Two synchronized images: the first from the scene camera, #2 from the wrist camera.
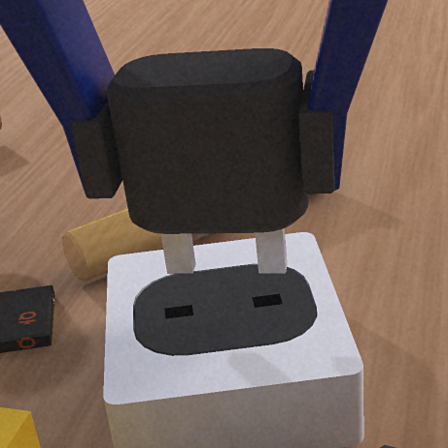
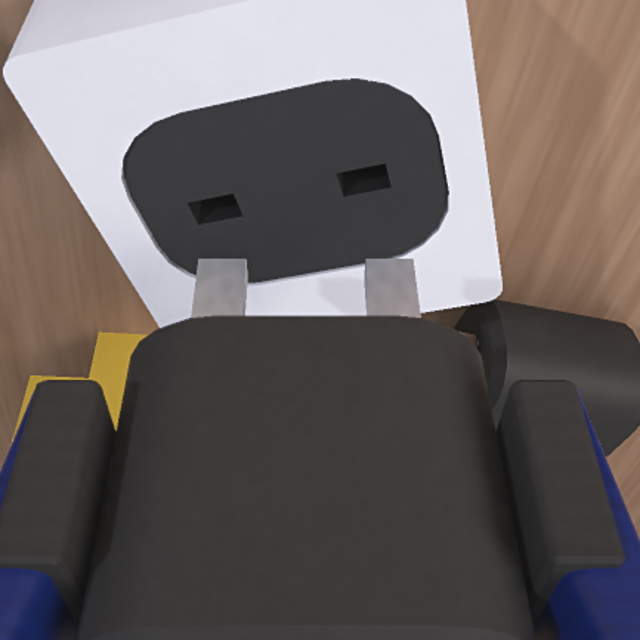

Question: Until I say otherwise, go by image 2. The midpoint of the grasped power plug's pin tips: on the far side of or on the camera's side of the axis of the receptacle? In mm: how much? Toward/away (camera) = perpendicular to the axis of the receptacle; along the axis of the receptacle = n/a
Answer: far side, 2 mm
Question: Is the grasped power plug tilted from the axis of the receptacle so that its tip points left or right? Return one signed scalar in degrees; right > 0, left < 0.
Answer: +1
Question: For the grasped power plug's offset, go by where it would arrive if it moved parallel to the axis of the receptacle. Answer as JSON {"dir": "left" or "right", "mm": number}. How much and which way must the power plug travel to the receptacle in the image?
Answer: {"dir": "left", "mm": 2}
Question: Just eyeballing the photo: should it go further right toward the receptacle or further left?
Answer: It should go further left.
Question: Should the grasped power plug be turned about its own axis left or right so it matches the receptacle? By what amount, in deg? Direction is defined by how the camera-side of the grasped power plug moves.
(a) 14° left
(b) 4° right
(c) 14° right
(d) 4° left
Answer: a
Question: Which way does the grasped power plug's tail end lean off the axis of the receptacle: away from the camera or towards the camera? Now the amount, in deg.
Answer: 0°
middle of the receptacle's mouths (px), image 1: [223, 306]
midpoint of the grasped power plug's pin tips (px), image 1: [227, 270]
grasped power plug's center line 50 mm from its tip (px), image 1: [202, 68]
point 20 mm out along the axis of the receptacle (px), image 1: [215, 236]
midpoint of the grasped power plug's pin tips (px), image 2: [305, 265]
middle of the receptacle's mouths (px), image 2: [288, 195]
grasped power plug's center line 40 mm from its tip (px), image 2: [305, 575]
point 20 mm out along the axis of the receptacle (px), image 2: [288, 305]
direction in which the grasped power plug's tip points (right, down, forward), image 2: [0.00, -0.69, 0.72]
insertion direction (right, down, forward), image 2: [-0.01, -0.69, 0.73]
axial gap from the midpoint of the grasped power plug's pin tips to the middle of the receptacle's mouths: 12 mm
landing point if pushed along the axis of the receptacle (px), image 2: [304, 204]
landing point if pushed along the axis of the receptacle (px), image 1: [231, 310]
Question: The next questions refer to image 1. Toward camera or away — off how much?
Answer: 2 mm toward the camera.
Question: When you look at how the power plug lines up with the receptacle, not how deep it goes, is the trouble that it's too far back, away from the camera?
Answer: No
